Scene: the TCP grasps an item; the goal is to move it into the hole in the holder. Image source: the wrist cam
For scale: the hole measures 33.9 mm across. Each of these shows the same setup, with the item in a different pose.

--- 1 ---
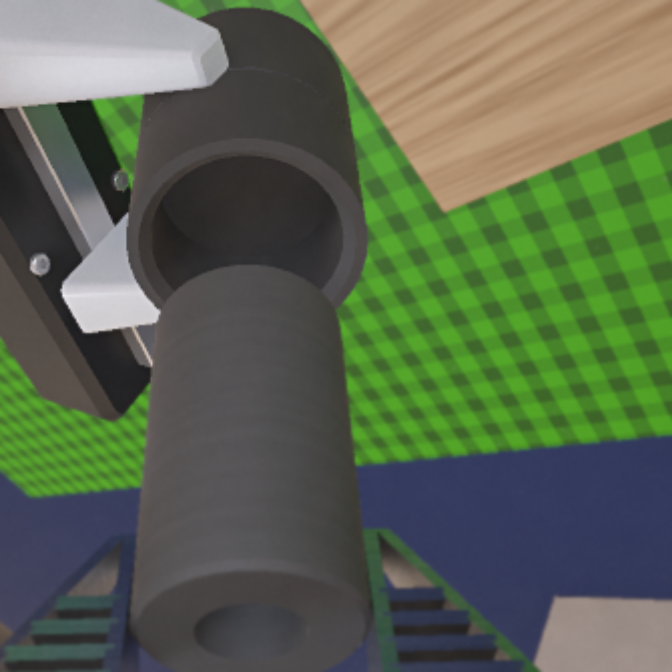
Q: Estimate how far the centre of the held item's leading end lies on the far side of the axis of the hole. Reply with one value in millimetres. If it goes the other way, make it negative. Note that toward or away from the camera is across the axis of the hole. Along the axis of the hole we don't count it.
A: 0.0
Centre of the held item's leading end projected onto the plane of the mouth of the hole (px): [247, 251]

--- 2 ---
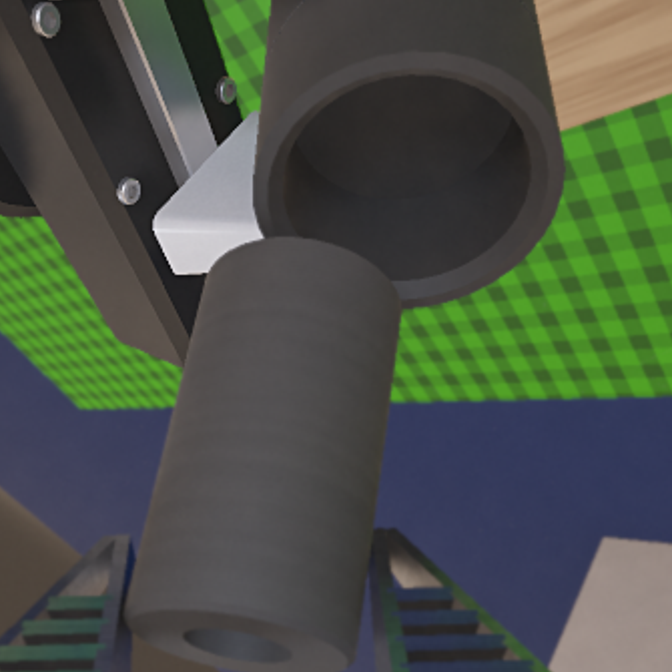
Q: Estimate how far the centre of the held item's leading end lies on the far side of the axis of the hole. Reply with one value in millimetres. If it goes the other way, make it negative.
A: 14.0
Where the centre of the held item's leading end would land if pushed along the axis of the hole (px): [303, 277]

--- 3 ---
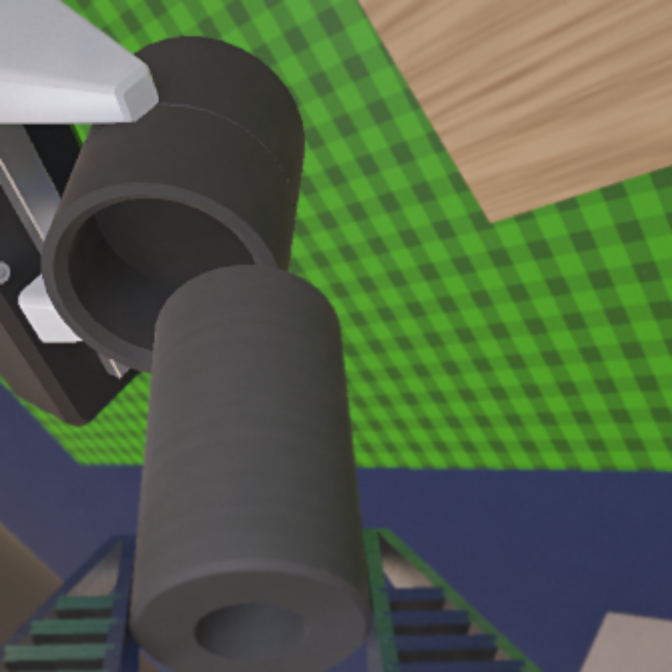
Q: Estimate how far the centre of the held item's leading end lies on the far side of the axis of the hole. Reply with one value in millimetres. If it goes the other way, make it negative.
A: -6.9
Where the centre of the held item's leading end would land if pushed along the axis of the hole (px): [258, 281]

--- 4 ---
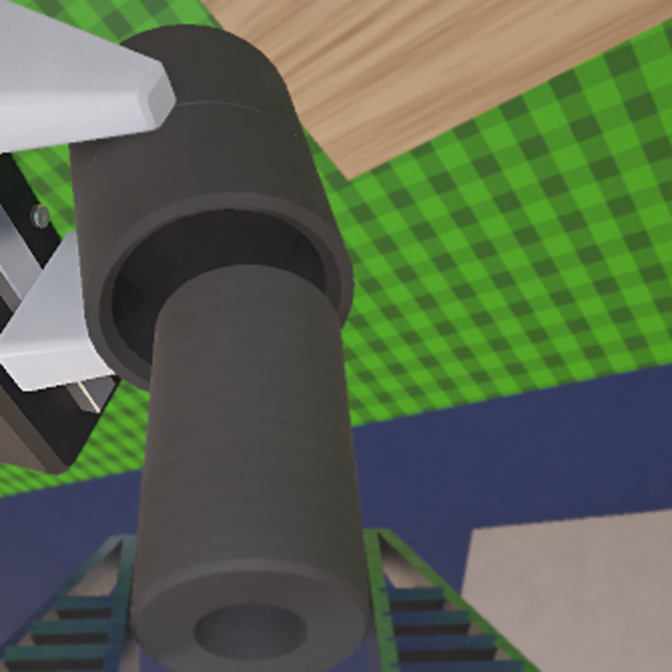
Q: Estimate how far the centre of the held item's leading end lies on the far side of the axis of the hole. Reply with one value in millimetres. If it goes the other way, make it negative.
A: 5.3
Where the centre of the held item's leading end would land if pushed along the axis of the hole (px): [245, 330]
